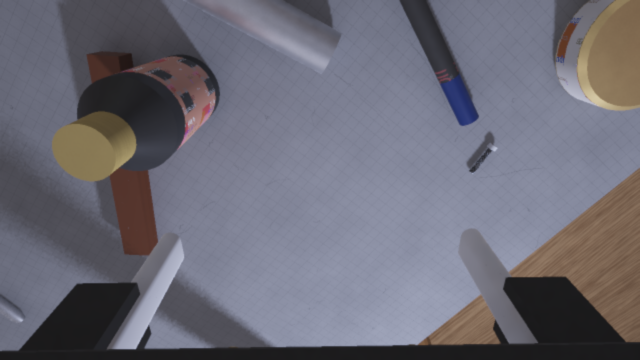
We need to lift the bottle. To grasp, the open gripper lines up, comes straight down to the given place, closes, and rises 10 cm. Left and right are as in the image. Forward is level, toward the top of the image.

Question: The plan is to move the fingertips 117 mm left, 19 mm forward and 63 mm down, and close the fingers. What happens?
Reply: It's held firmly, and lifts cleanly.

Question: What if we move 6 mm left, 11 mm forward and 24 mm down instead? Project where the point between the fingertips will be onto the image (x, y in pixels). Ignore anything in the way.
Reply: [307, 188]

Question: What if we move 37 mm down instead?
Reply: [320, 197]
